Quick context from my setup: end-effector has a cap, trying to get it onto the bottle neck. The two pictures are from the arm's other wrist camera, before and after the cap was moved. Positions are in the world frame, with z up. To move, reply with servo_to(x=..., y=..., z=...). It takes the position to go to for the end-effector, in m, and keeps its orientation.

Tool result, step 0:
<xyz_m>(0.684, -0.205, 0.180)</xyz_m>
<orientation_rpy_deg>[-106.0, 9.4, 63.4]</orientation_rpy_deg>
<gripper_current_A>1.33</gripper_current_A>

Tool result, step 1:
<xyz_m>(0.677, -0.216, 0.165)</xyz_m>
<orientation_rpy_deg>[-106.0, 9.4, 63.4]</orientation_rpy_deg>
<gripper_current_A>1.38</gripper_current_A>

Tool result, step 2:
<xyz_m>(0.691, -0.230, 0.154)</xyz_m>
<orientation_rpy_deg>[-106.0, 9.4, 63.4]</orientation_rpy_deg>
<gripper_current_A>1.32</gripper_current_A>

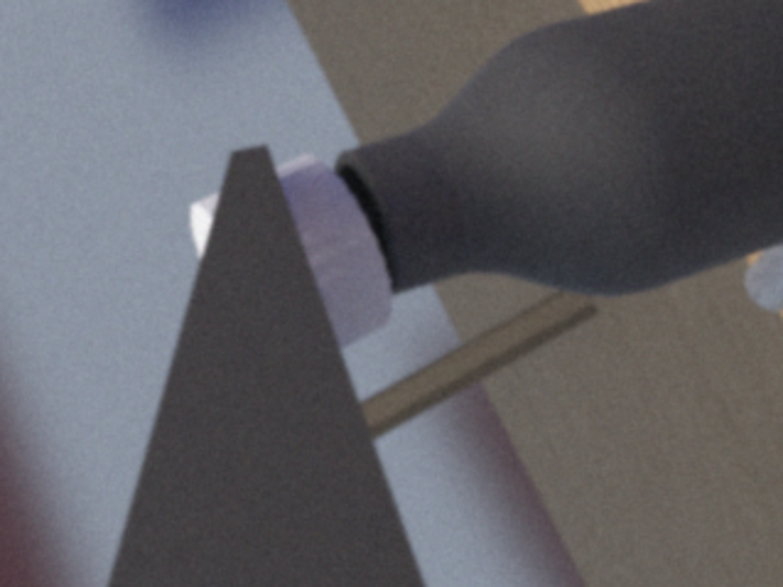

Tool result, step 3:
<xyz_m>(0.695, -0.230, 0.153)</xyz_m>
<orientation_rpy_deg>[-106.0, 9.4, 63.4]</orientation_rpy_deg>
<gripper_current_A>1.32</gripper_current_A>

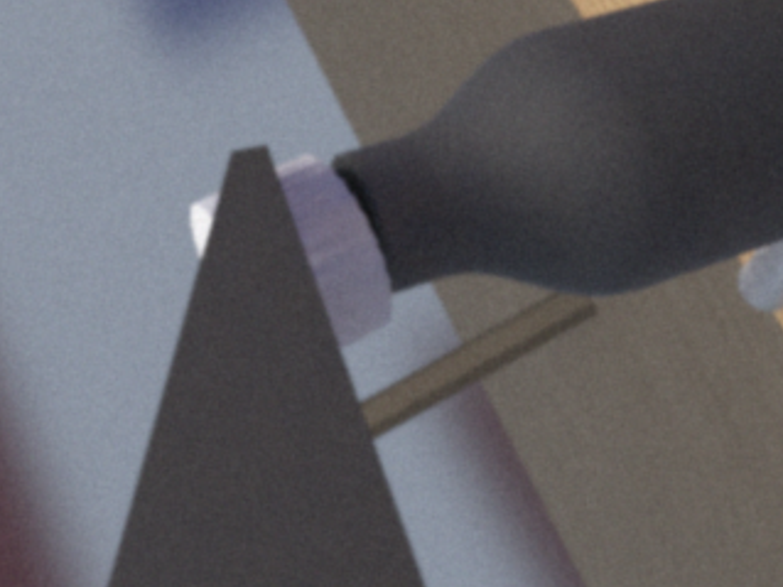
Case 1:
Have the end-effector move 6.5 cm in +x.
servo_to(x=0.760, y=-0.230, z=0.153)
